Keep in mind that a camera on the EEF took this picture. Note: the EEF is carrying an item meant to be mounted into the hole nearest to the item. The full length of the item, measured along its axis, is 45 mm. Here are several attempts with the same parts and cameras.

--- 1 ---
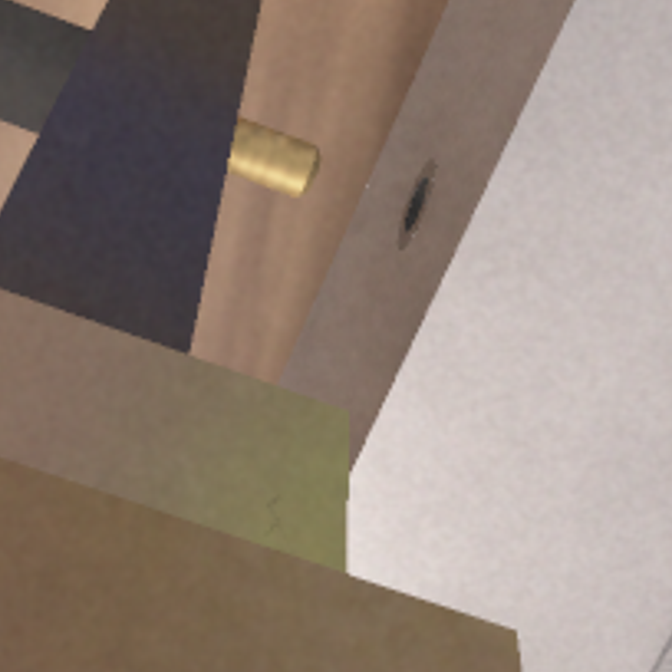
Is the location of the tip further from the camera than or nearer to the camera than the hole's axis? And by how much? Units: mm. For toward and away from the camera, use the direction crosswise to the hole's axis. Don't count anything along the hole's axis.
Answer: 1 mm further

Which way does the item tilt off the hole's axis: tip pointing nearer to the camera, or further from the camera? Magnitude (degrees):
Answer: 1° further

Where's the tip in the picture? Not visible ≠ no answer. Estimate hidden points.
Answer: (314, 174)

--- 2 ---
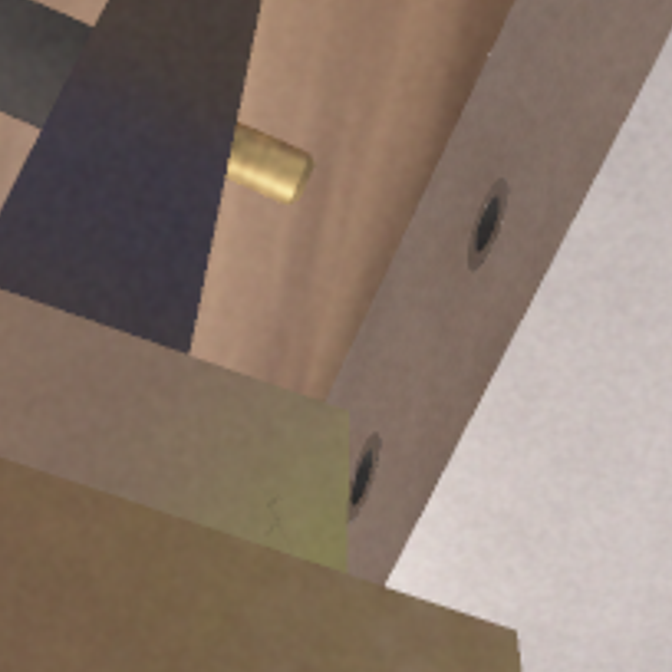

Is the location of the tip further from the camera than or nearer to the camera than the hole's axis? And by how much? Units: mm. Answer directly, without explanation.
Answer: 2 mm further

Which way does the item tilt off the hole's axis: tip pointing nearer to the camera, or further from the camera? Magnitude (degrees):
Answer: 6° nearer

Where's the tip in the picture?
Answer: (306, 182)

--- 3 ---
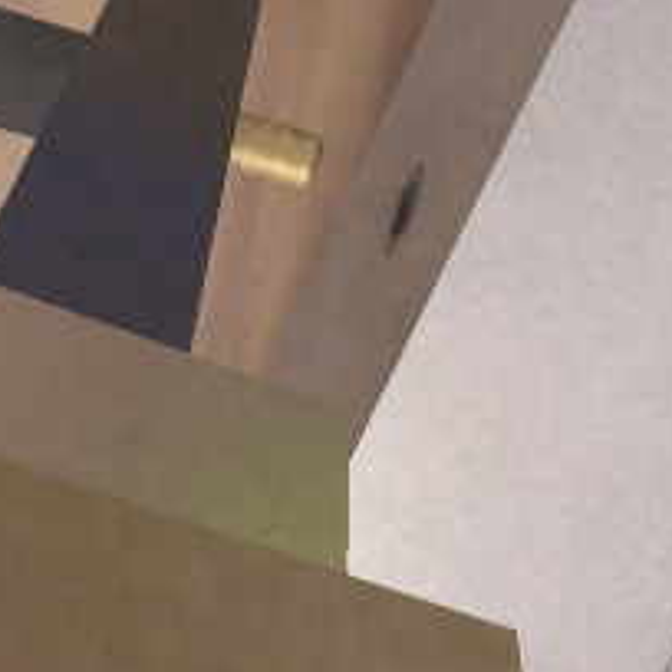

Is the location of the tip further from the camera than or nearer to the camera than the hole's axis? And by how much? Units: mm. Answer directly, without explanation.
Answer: 7 mm further

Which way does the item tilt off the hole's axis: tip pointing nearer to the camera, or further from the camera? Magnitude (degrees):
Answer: 2° nearer

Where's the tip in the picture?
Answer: (318, 163)

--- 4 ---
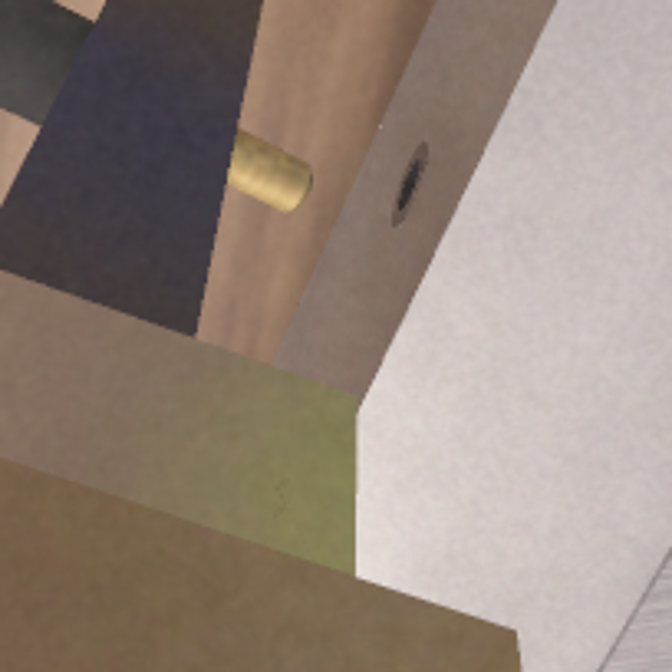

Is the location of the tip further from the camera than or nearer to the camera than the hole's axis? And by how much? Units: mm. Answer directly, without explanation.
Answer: 1 mm nearer

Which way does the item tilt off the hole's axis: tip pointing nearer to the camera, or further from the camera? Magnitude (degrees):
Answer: 15° further

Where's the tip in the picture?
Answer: (302, 190)

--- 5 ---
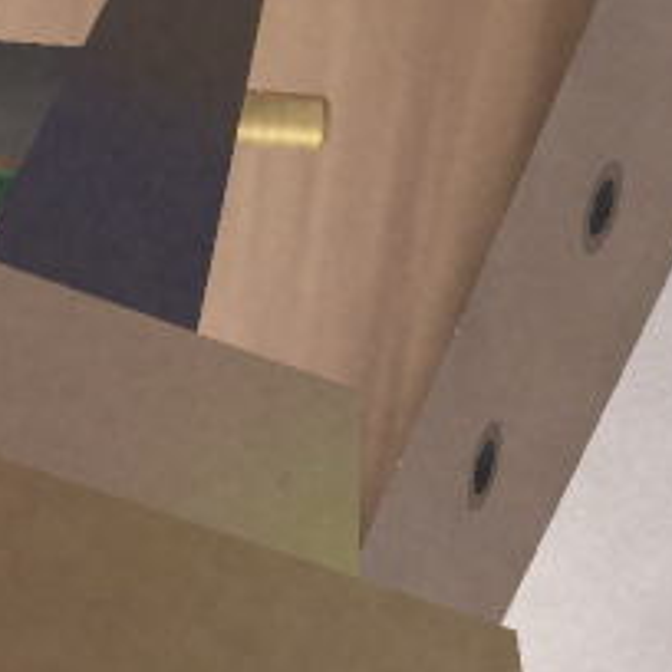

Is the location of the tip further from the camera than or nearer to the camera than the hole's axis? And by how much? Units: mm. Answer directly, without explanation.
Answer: 4 mm further

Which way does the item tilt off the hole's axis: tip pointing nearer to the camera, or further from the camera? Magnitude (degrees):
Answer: 3° nearer

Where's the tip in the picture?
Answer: (329, 123)

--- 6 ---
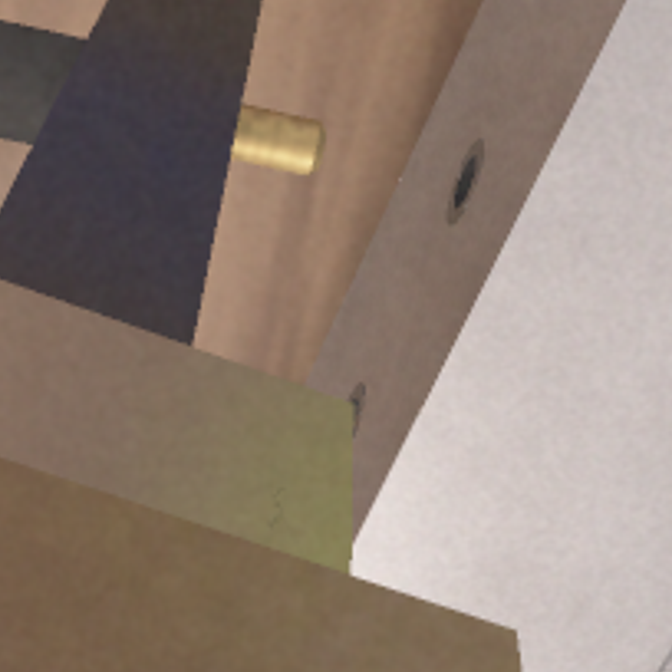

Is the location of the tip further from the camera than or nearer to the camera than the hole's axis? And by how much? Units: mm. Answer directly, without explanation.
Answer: 6 mm nearer

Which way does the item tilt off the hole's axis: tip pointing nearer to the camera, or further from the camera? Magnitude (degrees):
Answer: 3° nearer

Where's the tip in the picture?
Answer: (322, 150)

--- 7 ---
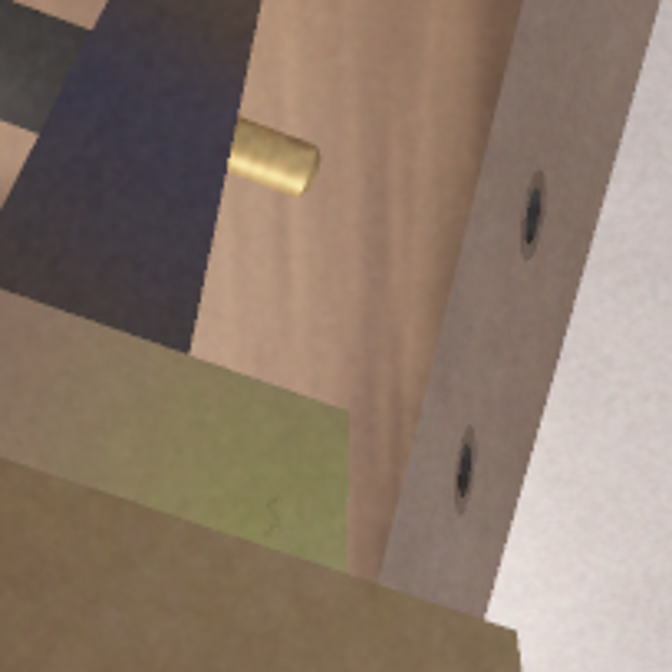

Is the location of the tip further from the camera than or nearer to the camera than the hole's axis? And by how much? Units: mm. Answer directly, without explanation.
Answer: 4 mm nearer

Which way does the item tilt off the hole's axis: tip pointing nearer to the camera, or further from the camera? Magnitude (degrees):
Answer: 3° further

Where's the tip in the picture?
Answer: (314, 174)

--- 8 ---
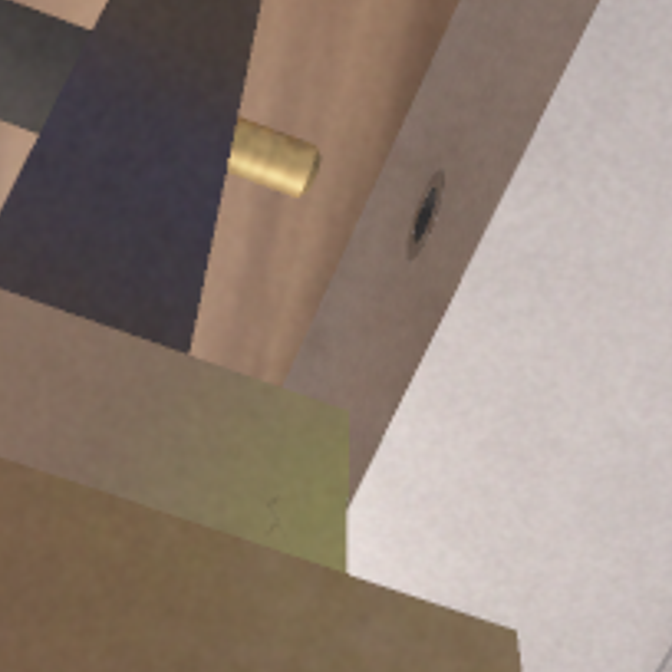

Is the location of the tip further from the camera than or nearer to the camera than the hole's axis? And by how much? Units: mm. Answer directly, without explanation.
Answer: 0 mm

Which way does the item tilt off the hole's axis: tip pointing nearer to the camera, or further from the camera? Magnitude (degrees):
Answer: 0°

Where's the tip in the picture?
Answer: (314, 174)
